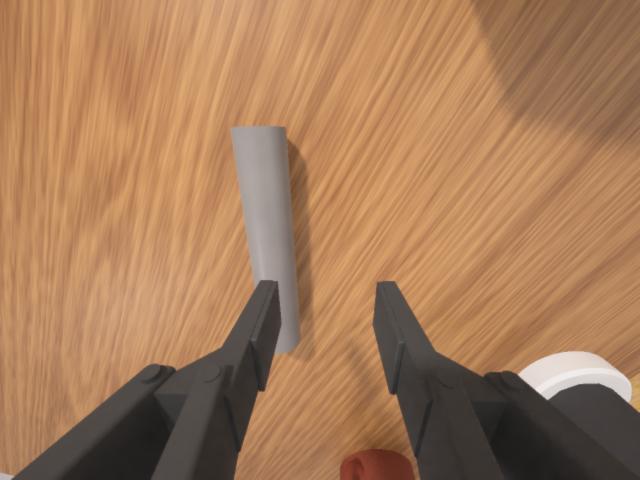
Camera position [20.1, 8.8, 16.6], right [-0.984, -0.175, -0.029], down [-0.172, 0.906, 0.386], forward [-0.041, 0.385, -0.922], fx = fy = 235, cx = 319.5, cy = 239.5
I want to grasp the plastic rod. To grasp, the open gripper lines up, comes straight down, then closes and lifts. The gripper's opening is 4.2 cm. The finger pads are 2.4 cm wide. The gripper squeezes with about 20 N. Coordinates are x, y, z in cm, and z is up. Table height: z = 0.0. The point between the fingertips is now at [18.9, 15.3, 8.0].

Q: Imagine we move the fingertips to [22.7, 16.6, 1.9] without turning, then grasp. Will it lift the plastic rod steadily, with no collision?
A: Yes.

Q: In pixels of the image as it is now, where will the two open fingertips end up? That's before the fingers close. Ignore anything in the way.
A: [240, 253] and [299, 253]

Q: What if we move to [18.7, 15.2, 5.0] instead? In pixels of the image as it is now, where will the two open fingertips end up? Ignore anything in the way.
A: [293, 268] and [368, 268]

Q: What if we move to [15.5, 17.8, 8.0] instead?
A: [342, 353] and [428, 355]

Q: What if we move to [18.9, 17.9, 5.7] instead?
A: [282, 313] and [355, 314]

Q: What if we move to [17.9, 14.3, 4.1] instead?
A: [311, 250] and [383, 250]

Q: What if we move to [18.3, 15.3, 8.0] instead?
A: [293, 305] and [387, 306]

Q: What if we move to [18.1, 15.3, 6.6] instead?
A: [300, 287] and [383, 288]

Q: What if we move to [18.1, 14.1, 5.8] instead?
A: [305, 259] and [387, 259]

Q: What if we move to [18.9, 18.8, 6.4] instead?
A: [278, 334] and [352, 335]
